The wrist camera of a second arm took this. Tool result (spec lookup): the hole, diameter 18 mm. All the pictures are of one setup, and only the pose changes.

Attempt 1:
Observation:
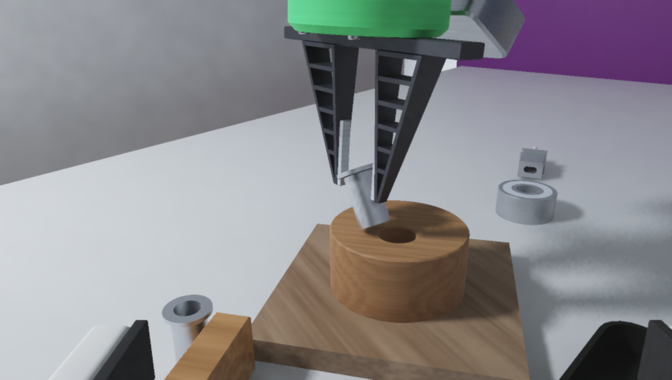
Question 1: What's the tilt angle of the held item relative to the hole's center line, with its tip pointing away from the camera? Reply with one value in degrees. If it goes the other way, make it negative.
-22

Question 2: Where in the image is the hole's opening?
[397, 233]

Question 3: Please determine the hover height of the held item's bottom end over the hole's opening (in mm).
4.6

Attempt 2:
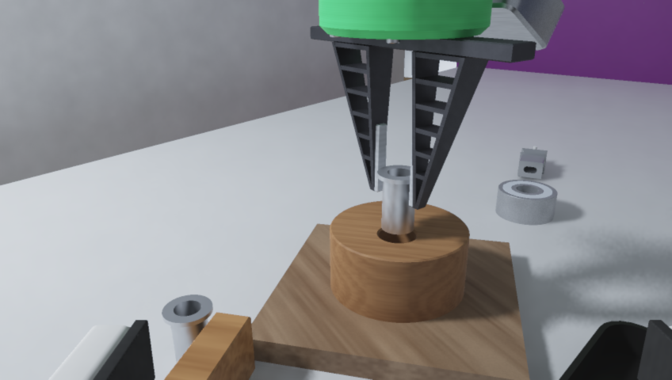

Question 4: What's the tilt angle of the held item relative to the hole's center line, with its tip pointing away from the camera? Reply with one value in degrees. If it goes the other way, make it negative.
0

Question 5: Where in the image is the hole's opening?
[397, 233]

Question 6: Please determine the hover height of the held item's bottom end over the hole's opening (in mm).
3.5

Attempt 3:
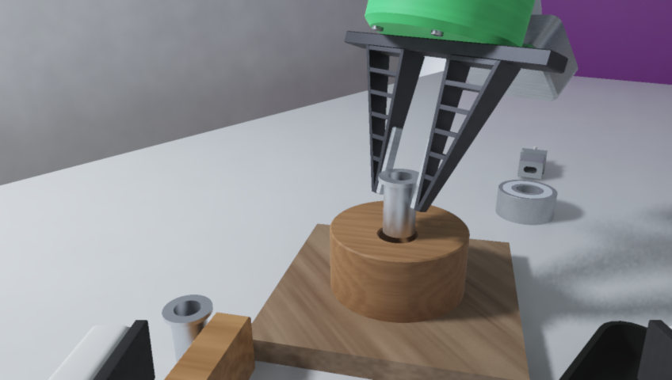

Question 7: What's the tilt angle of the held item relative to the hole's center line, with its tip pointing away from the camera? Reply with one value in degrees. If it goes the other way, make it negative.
0

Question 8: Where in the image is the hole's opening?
[397, 233]

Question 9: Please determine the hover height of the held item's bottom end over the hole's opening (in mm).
1.7

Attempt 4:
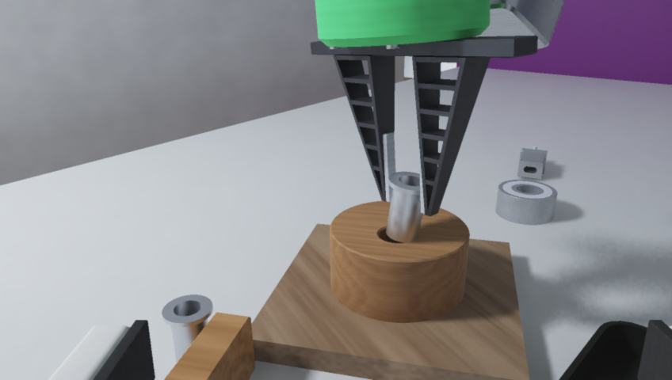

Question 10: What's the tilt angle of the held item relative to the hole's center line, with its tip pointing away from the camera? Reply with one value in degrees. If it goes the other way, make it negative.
3

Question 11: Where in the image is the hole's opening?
[397, 233]

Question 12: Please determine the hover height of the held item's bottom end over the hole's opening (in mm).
1.1

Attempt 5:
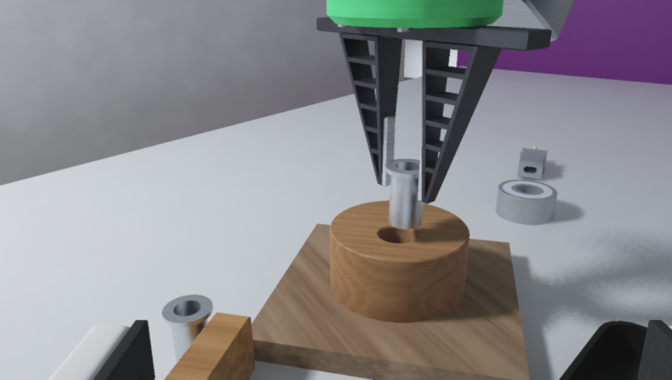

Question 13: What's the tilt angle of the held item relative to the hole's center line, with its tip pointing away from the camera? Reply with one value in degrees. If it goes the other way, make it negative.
1

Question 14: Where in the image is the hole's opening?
[397, 233]

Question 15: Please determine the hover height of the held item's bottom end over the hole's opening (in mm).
7.6

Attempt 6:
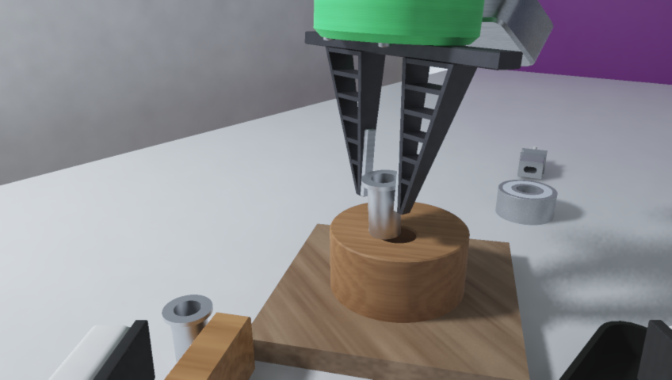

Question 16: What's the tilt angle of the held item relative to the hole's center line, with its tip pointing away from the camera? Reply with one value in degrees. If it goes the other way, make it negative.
3

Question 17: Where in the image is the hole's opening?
[397, 233]

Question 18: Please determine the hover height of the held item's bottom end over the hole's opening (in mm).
0.7

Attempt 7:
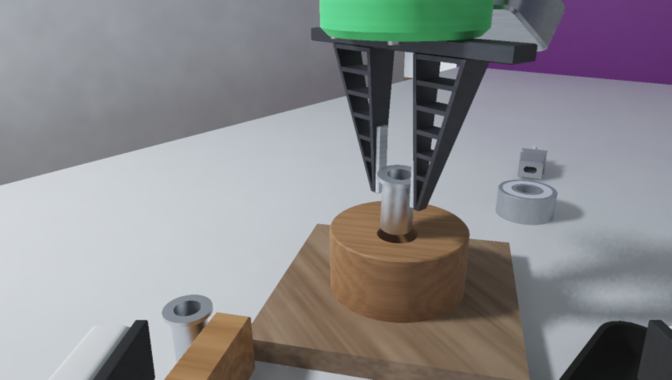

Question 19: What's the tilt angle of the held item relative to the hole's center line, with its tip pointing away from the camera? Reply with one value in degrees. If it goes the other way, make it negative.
6

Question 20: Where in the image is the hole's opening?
[397, 233]

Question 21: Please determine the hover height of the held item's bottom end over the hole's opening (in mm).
3.0

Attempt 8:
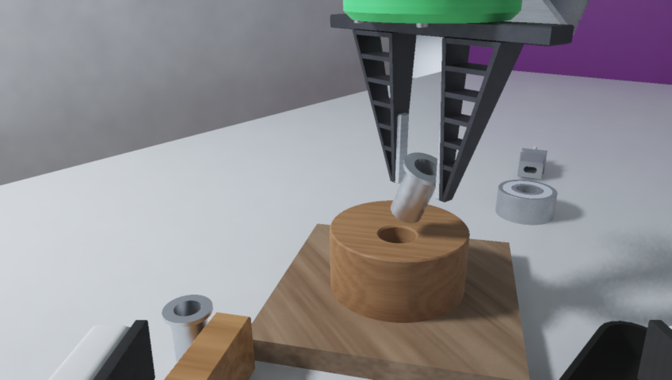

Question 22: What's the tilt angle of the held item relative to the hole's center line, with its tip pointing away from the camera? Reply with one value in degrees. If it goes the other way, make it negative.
17

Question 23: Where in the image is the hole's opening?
[397, 233]

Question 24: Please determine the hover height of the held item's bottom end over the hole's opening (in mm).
10.4
